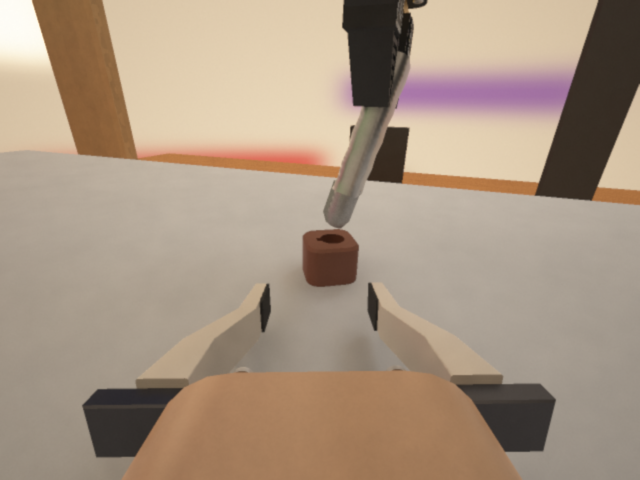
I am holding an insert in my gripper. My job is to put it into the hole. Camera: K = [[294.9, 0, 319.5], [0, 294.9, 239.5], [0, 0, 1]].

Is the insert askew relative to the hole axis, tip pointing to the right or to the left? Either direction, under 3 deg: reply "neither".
left
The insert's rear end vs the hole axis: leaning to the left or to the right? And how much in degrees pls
right, 17 deg
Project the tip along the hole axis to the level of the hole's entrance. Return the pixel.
(334, 241)
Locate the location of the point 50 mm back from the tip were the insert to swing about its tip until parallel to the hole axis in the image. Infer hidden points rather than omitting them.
(339, 133)
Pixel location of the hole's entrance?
(332, 238)
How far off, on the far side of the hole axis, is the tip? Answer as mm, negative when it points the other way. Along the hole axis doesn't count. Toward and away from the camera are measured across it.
-3.8
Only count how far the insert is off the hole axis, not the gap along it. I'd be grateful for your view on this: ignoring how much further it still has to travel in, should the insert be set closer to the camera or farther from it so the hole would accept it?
farther
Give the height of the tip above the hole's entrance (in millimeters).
10.1 mm
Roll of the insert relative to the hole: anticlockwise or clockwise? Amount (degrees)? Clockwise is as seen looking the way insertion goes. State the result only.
clockwise, 31 deg
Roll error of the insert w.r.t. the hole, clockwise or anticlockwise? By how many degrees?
clockwise, 31 deg
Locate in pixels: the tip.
(334, 225)
